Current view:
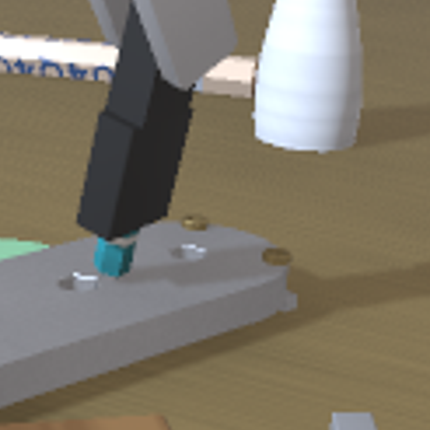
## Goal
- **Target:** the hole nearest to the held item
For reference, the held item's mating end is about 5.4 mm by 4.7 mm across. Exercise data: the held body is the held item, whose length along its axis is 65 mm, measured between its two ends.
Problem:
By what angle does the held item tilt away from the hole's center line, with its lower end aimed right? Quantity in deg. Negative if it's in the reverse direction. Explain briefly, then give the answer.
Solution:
Lower end at (111, 267)
20 mm back along its center line: (139, 143)
If it were straight, that would be at (117, 132)
The difference has a component of 22.8 px right
At about 7.36 px/mm, that's 22.8 / 7.36 = 3.1 mm
Its top leans asin(3.1 / 20) = 9° that way, so its lower end points left
Answer: -9

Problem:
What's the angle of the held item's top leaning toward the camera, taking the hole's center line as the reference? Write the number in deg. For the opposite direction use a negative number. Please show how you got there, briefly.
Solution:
If it were straight, the held item would be seen about 69° from end-on
It's seen about 60° from end-on
Its top leans 69 - 60 = 9° toward the camera, so its lower end points away from the camera
Answer: 9

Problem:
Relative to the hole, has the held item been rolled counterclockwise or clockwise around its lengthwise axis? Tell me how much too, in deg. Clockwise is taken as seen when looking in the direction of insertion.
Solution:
Can't tell exactly from this view: somewhere between 0° and 43° counterclockwise. I'd look again from closer, or from another side.

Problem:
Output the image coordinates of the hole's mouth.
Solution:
(77, 283)

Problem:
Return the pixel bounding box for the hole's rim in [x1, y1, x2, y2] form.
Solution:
[57, 275, 97, 291]

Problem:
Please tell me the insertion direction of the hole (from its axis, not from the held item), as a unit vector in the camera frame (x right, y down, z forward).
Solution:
[-0.06, 0.87, 0.48]

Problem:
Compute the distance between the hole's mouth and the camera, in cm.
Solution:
18.7 cm

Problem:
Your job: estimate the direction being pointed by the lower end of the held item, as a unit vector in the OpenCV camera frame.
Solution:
[-0.21, 0.77, 0.60]

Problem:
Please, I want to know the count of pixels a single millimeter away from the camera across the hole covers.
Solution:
2.6

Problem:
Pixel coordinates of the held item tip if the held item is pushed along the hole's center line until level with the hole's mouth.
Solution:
(110, 279)
